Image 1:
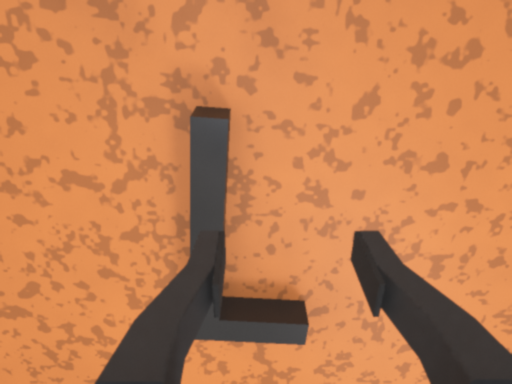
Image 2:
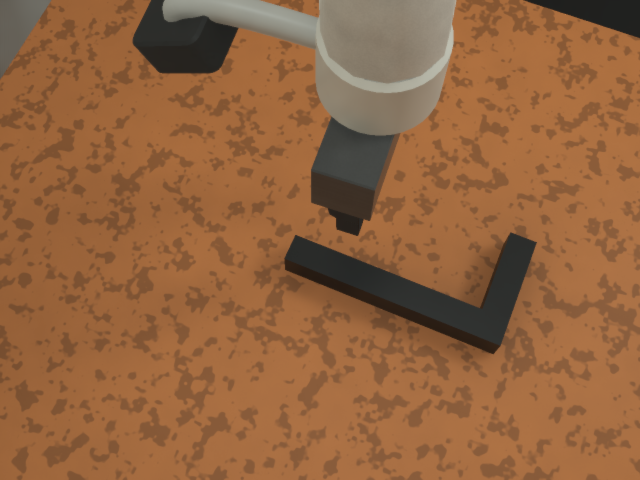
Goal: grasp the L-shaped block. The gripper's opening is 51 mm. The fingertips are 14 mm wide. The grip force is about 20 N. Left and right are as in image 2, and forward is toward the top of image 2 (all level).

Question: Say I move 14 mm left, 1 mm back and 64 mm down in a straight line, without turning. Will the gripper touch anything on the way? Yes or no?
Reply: Yes
